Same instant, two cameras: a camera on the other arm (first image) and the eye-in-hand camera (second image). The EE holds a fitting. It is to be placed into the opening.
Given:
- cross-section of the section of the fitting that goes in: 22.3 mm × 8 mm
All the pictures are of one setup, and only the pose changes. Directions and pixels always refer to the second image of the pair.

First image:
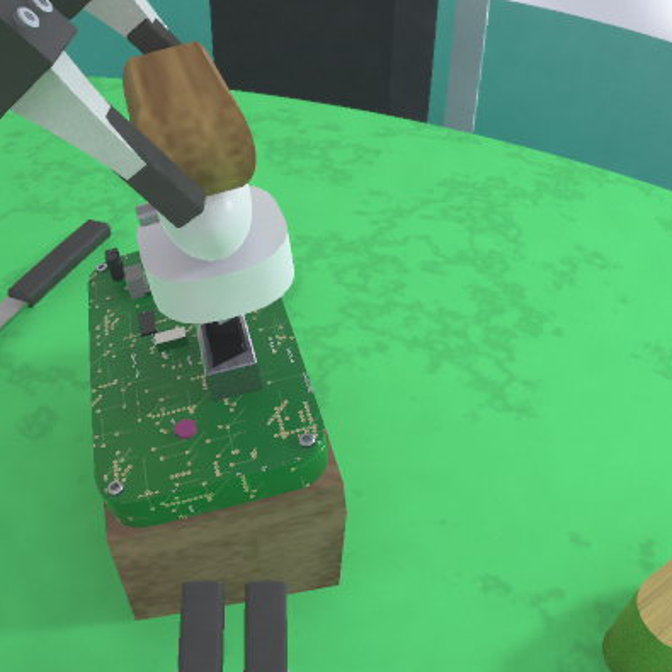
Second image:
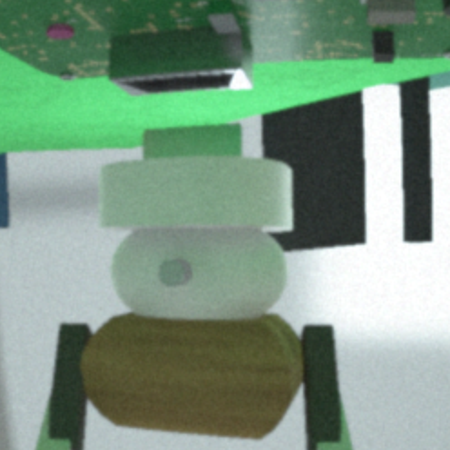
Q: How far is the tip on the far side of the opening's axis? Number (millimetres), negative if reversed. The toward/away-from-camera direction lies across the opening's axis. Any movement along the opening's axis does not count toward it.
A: 2.5

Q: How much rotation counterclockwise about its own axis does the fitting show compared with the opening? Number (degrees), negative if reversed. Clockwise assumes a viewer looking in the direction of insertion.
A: 2.4

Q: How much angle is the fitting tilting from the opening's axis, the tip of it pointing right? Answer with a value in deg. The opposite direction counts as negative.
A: 0.0
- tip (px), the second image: x=196, y=129
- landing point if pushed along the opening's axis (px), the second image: x=197, y=87

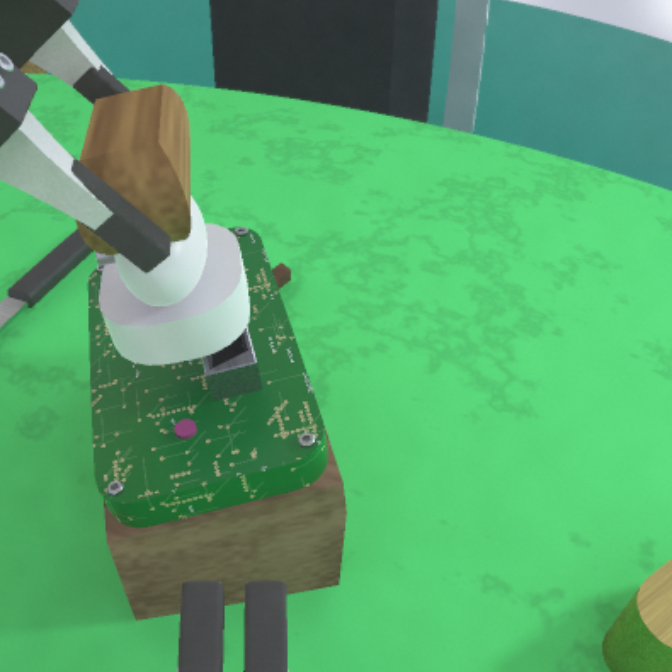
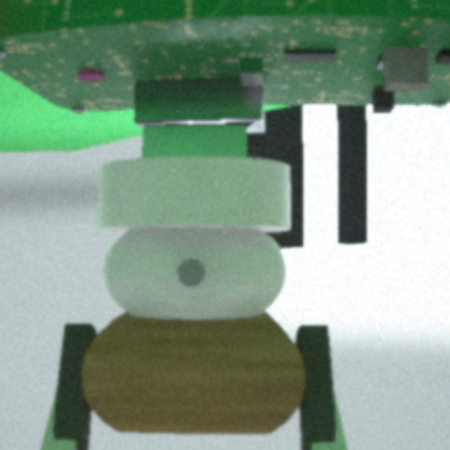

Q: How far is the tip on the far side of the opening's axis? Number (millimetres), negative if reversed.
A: -8.8

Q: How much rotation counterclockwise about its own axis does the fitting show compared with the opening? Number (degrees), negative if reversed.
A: -6.0

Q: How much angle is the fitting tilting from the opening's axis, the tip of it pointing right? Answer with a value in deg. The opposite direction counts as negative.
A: 0.0
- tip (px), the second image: x=195, y=129
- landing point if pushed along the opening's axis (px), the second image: x=195, y=119

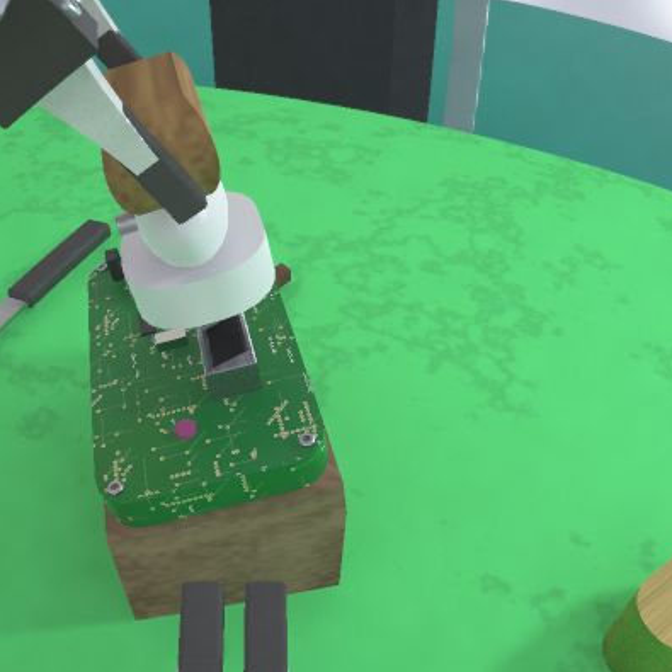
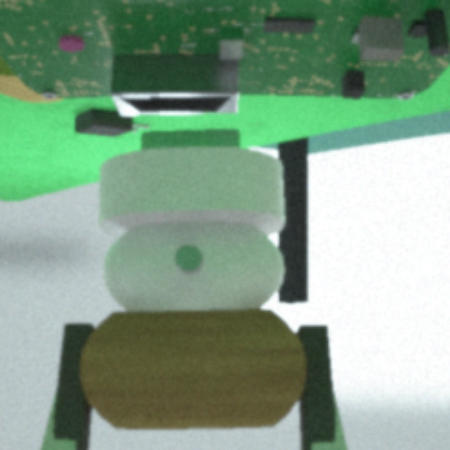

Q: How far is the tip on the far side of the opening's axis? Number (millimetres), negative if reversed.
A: -1.0

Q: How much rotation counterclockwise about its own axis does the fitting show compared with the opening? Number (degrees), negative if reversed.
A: 0.0

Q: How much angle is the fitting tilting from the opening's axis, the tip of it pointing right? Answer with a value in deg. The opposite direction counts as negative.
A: -1.2
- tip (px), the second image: x=191, y=135
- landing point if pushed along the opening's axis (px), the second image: x=191, y=103

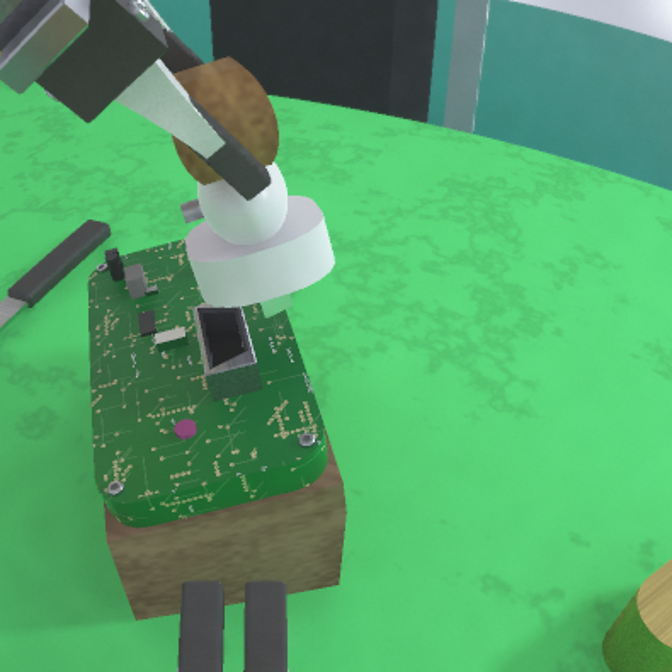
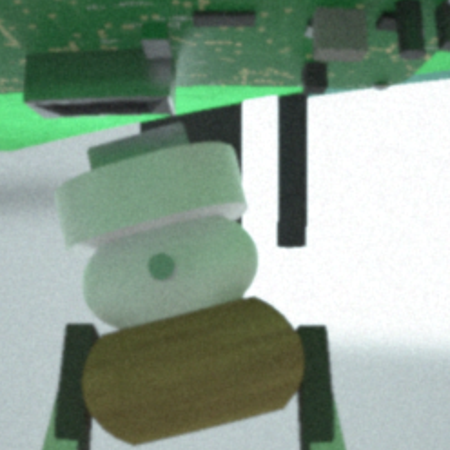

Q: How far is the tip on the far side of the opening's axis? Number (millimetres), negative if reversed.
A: 14.7

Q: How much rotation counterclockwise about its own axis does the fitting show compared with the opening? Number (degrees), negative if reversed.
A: 0.0

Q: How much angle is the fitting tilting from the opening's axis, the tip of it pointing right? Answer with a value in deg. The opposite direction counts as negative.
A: -13.8
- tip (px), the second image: x=136, y=139
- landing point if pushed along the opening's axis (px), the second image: x=137, y=125

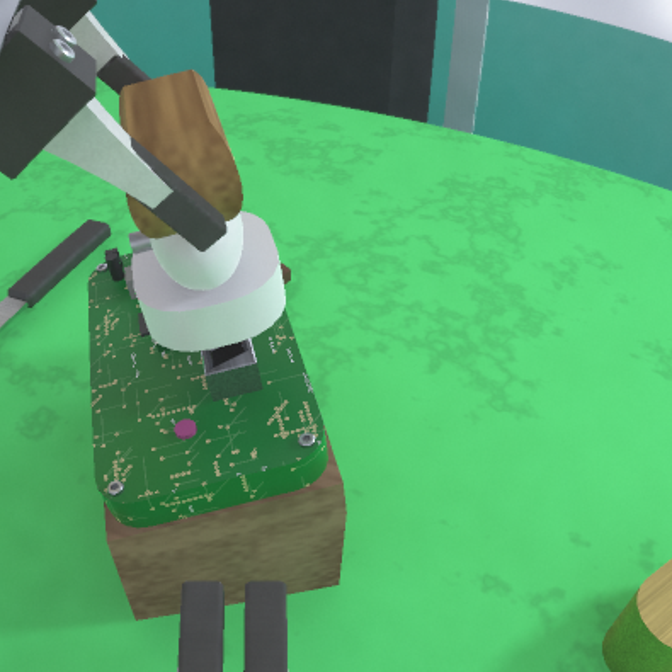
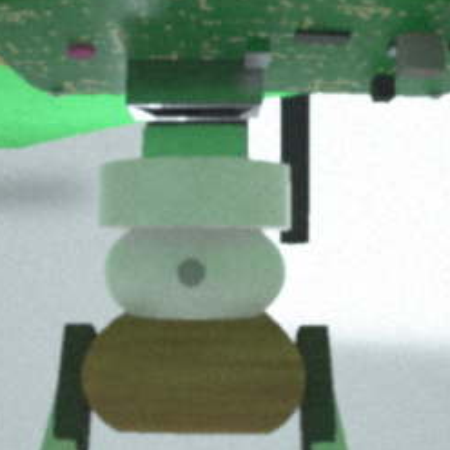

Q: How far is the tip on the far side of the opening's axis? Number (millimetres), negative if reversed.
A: 0.0

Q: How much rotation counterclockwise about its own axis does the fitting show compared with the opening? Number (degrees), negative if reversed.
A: 0.0

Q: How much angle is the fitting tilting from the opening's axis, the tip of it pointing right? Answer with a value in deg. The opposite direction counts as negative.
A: 0.0
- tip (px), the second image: x=195, y=129
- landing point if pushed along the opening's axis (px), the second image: x=195, y=112

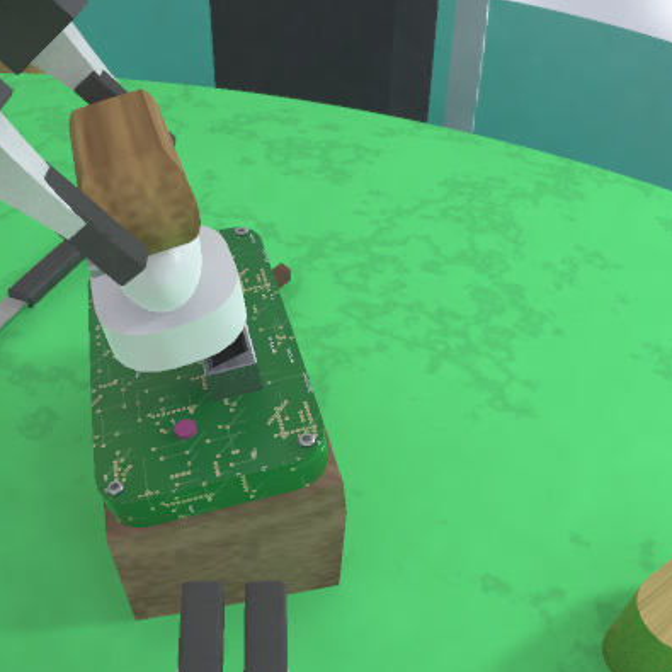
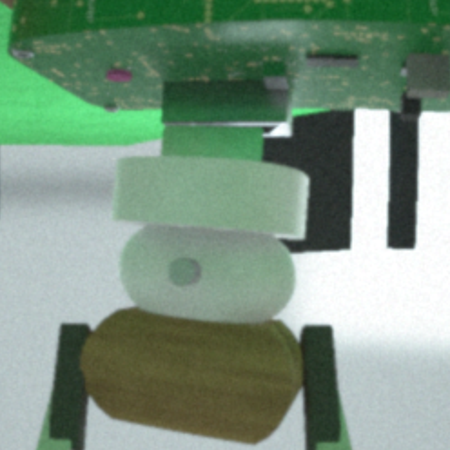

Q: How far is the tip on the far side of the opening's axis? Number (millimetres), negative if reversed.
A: -10.6

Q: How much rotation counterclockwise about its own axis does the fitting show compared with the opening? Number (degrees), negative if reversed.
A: 4.2

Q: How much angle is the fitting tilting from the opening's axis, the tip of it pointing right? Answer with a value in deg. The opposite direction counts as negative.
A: 2.7
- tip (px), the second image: x=217, y=129
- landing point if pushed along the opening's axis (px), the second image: x=217, y=119
